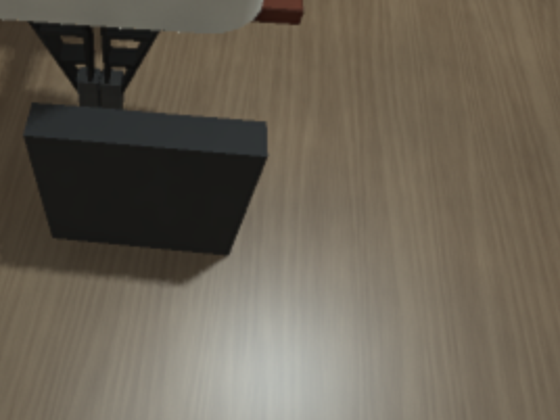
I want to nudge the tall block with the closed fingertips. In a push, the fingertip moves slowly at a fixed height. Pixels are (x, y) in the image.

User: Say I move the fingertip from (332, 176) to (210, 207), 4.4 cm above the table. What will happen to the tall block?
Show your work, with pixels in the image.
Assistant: In the image, it goes mostly left.
The center of mass is at (142, 188). Projected to the push's height, it's at (143, 174).
The push's line passes below the center of mass.
Pushing left, below the center of mass, turns it clockwise.
Answer: It slides, and turns clockwise by about 10° (seen from above).
